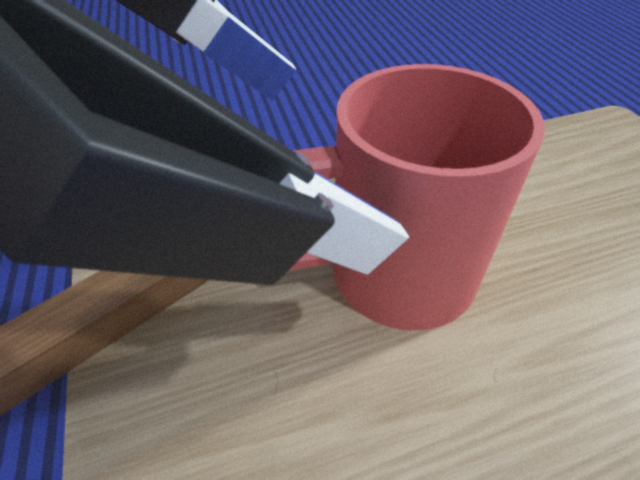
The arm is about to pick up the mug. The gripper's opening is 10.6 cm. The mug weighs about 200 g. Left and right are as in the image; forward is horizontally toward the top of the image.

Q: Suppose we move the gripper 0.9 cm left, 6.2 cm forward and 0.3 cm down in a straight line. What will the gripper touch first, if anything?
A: The mug
